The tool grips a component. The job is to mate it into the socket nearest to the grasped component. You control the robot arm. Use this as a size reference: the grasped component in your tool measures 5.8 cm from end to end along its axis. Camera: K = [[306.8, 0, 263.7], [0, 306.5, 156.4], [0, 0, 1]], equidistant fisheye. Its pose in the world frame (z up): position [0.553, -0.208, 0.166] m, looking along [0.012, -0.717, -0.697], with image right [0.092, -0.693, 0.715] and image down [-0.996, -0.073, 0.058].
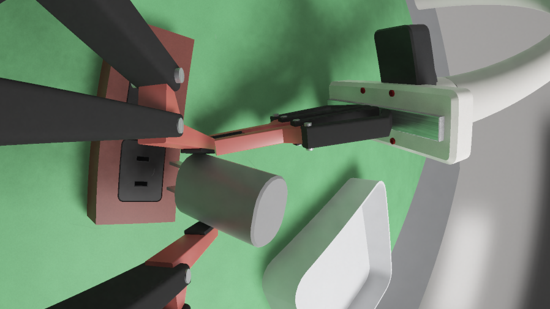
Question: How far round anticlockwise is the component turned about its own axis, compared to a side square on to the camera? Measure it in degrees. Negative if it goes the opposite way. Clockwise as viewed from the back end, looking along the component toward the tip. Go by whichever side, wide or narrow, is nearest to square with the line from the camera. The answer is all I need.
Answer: +20

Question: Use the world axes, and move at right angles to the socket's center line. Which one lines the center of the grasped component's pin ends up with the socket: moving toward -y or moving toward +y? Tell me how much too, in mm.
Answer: 10.8 mm +y

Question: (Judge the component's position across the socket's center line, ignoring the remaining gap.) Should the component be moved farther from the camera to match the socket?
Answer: No

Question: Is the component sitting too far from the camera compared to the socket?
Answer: Yes

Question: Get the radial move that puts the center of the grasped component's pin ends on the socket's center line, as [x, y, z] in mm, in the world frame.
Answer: [0.0, 10.8, 0.0]

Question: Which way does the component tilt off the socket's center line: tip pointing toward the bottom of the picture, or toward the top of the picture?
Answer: Up

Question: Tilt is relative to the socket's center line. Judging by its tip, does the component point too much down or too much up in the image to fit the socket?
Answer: up

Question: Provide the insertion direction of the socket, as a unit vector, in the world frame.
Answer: [0.00, 0.00, -1.00]

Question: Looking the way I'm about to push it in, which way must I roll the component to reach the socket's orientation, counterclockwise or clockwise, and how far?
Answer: Clockwise, 4°.

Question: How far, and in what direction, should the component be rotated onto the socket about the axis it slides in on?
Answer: 4 degrees clockwise

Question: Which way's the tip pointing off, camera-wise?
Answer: Toward the camera.

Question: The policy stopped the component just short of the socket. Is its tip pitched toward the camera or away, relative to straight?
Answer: Its tip is pitched toward the camera.

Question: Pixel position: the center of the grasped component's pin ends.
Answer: (172, 175)

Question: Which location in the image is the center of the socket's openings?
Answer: (142, 171)

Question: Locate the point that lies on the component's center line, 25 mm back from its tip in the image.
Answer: (208, 189)

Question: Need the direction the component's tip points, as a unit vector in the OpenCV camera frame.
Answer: [-0.83, -0.22, 0.51]

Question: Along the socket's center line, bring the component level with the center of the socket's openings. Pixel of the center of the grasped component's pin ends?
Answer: (160, 172)
